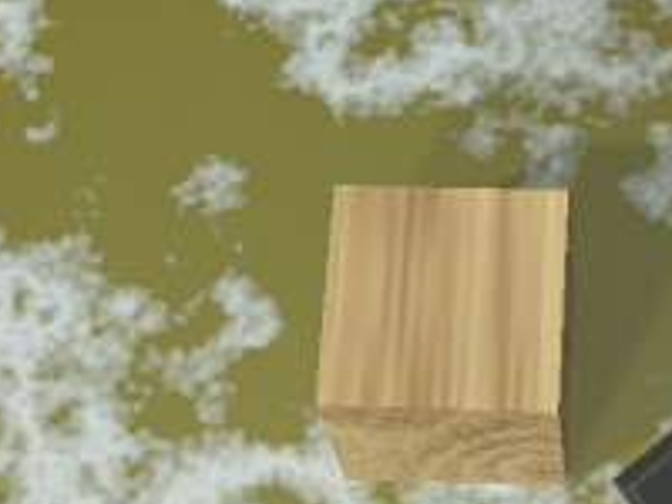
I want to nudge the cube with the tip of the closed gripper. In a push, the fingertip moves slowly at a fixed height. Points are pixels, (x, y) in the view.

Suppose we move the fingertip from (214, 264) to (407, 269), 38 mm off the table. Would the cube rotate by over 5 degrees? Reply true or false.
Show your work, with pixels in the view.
In the view, it goes mostly right.
The center of mass is at (453, 339). Projected to the push's height, it's at (446, 309).
The push's line passes above the center of mass.
Pushing right, above the center of mass, turns it clockwise.
Answer: true
